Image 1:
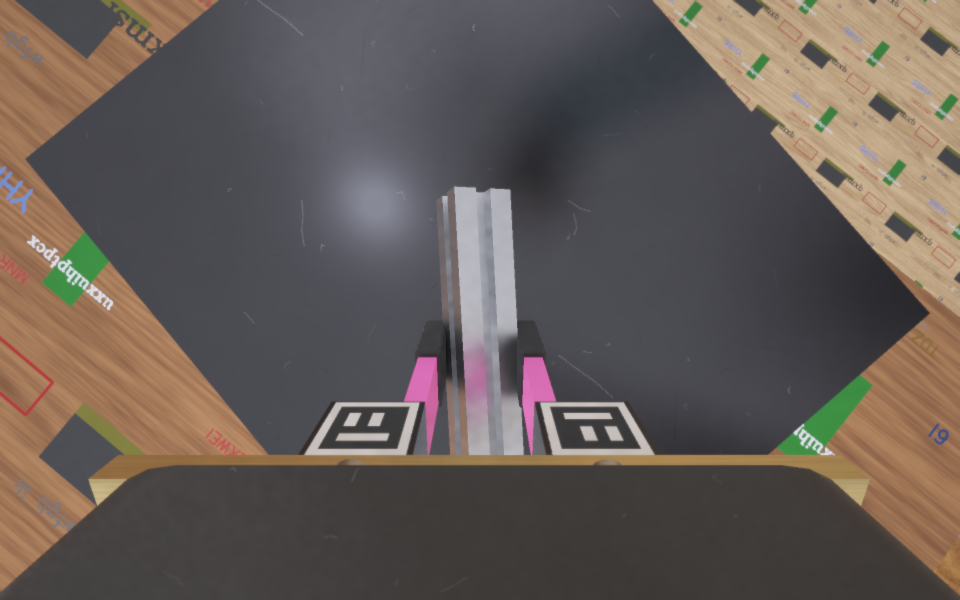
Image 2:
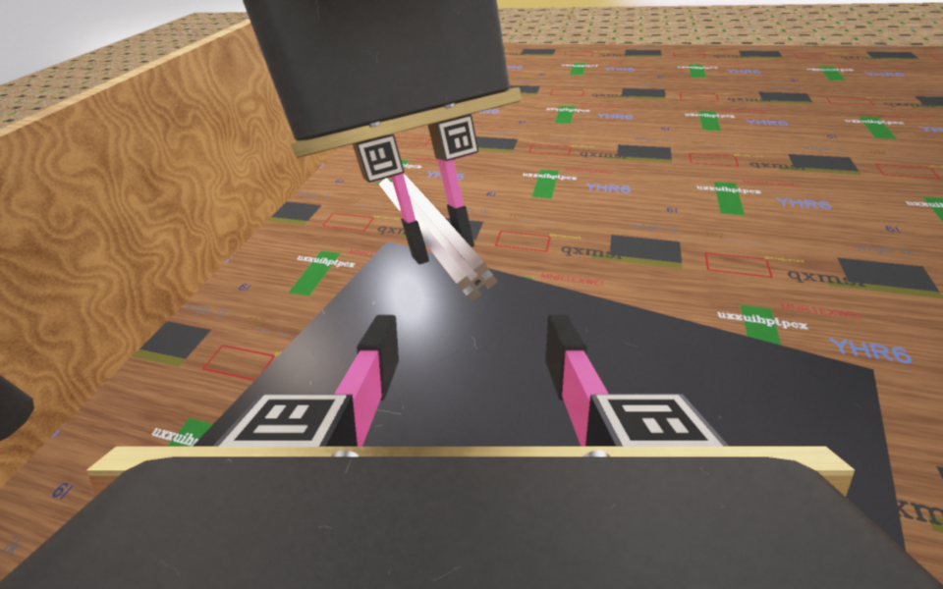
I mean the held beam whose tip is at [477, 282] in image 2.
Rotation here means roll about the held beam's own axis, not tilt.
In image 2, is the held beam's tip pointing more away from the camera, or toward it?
Toward

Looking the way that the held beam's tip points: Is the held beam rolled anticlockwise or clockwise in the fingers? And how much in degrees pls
23° clockwise
